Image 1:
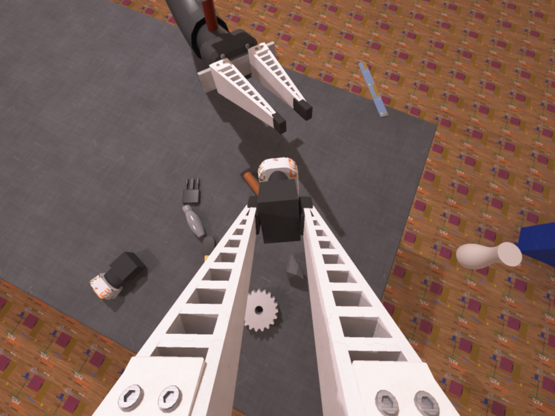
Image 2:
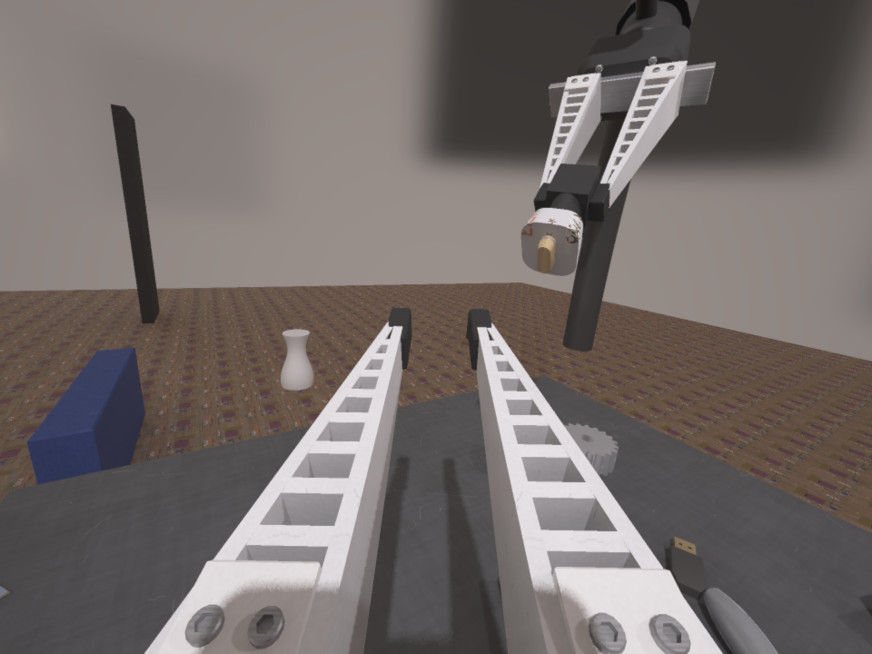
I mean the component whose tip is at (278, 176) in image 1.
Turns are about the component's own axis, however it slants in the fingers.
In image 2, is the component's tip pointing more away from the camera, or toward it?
toward

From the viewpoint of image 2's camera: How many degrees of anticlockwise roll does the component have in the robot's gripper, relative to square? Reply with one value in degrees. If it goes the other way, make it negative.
-6
